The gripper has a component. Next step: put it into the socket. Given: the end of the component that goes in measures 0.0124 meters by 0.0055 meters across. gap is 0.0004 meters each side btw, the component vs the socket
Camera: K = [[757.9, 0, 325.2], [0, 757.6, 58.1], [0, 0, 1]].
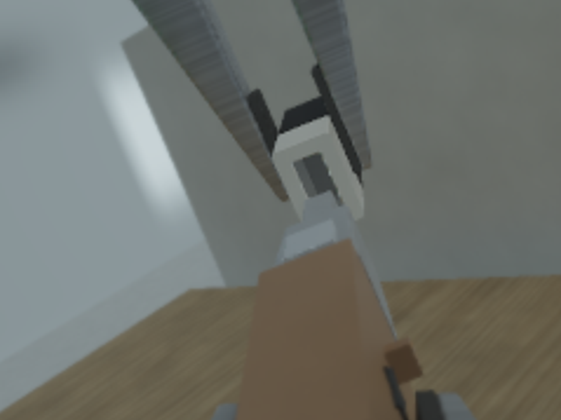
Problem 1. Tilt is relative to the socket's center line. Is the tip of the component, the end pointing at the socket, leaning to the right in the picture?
No
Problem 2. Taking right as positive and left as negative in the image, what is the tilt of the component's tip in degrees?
-2°
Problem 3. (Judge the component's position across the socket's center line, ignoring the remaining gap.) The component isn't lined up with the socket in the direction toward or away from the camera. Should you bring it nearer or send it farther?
Farther
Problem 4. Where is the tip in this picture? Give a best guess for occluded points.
x=330, y=224
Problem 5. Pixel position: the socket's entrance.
x=318, y=185
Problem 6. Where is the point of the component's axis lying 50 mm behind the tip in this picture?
x=338, y=393
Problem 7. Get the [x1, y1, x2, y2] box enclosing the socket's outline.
[292, 152, 344, 218]
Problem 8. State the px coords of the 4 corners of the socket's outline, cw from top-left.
x=292, y=163, x=319, y=152, x=344, y=207, x=317, y=218
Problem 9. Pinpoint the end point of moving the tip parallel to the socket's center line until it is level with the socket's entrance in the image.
x=331, y=181
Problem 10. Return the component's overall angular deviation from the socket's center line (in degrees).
2°
